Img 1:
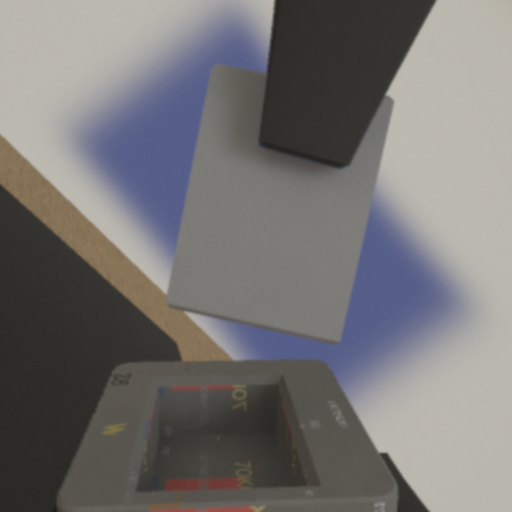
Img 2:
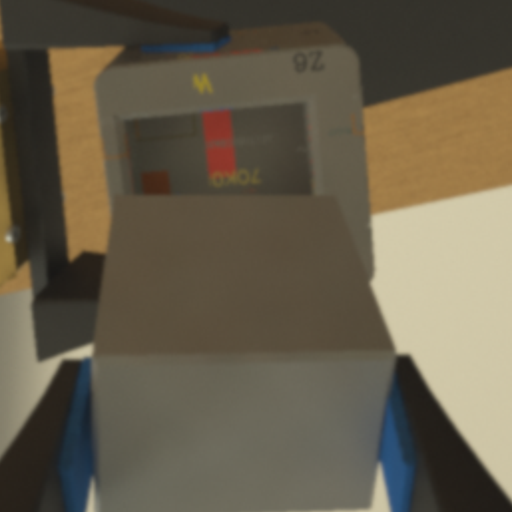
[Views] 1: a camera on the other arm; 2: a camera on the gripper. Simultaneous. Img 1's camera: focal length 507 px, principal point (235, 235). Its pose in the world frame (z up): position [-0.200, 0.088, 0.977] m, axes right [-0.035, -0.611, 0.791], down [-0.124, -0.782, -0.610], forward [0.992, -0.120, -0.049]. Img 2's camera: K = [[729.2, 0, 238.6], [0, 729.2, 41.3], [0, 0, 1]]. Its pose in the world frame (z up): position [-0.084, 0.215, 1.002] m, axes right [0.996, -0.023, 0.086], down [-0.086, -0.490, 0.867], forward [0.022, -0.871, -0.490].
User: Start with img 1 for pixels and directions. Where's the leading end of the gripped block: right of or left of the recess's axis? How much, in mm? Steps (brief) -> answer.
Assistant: Leading end at (255, 303), recess at (219, 420)
Gap along the axis ≈ 28.4 mm
Pushed straight in, it lands at (254, 420)
Its miss has a component of 35.3 px right
Scale that way ≈ 4.26 px/mm
Offset = 35.3 / 4.26 = 8.3 mm
Answer: Right, 8.3 mm
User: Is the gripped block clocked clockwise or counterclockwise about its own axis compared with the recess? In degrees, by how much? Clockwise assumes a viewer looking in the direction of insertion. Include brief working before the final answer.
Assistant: Across its leading end, its midline runs from (190, 288) to (322, 317)
Matched to the recess, that would run from (189, 290) to (321, 315)
So it's rolled about 8° clockwise
Answer: Clockwise, 8°
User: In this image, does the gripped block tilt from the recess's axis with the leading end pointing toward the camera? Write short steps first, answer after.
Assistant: If it were straight, the gripped block would be seen about 74° from end-on
It's seen about 78° from end-on
Its rear end leans 78 - 74 = 4° away from the camera, so its leading end points toward the camera
Answer: Yes
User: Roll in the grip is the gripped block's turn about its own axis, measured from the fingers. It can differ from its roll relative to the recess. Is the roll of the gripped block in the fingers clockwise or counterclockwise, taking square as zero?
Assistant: Clockwise
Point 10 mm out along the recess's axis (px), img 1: (219, 380)
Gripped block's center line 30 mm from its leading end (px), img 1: (283, 172)
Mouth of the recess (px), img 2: (222, 177)
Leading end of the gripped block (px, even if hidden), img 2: (222, 259)
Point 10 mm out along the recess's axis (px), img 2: (221, 191)
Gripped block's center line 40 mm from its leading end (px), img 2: (238, 414)
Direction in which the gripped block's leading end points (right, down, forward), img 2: [-0.09, -0.34, 0.94]
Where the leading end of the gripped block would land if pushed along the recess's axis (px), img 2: (224, 209)
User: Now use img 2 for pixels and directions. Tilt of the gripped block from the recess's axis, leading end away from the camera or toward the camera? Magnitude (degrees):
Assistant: Toward, 11°
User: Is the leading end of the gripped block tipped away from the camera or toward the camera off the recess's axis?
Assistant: Toward
